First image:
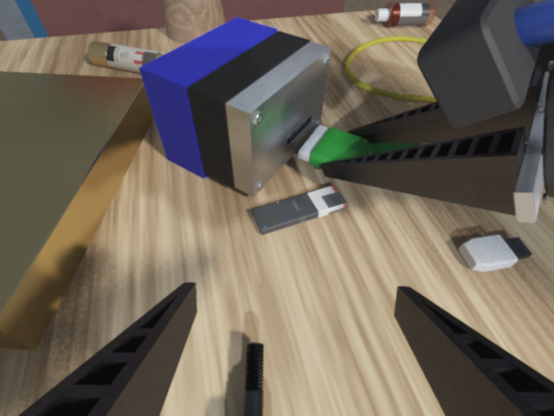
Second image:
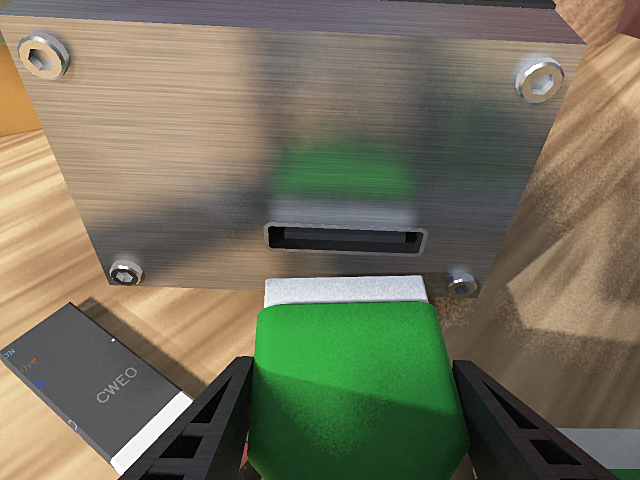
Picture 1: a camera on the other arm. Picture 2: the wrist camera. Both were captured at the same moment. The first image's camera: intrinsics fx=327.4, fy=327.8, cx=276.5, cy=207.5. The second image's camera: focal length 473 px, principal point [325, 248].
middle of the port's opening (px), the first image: [299, 129]
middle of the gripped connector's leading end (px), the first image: [309, 140]
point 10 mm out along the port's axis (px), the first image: [312, 135]
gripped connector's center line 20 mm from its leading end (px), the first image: [336, 150]
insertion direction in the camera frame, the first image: [-0.84, -0.43, 0.34]
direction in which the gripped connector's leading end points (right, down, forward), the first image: [-0.87, -0.40, 0.30]
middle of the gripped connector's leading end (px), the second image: [343, 286]
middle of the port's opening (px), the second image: [345, 240]
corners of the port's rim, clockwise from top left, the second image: [267, 225], [424, 232], [418, 253], [269, 247]
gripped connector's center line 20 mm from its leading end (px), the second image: [351, 372]
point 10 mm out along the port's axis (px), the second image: [346, 275]
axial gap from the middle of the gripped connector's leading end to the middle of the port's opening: 0.78 cm
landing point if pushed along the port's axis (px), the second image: [343, 259]
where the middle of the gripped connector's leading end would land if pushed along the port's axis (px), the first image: [299, 136]
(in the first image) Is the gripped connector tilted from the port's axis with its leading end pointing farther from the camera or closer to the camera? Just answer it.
closer
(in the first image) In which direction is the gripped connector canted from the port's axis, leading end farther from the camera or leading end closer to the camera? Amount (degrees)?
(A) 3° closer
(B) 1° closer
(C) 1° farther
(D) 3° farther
A
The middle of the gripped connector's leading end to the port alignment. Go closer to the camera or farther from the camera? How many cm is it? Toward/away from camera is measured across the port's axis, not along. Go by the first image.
0.38 cm closer
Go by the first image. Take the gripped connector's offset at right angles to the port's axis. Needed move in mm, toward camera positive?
3.8 mm
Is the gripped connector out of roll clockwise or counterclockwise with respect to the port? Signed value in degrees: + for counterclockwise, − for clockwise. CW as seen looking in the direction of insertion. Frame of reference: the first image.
2
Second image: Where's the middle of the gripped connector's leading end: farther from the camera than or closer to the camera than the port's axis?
farther
